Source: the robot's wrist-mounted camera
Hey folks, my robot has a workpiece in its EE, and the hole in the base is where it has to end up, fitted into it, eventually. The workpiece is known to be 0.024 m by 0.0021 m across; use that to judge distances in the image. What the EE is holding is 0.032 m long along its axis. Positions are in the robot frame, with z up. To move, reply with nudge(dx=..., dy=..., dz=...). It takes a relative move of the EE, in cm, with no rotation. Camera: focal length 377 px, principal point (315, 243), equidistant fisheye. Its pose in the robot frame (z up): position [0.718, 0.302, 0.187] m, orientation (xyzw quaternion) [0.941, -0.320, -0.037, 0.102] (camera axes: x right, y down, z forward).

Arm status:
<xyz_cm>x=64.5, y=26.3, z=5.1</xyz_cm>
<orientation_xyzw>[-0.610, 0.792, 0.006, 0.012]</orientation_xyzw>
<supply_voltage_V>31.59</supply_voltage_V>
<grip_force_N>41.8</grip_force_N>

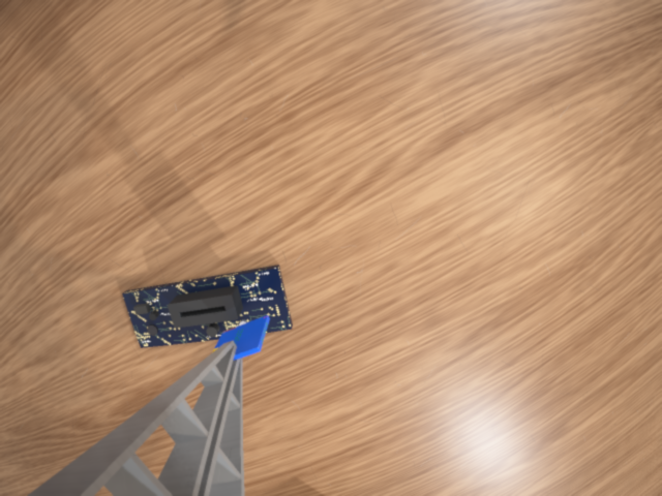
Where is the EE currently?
x=64.5, y=26.3, z=5.1
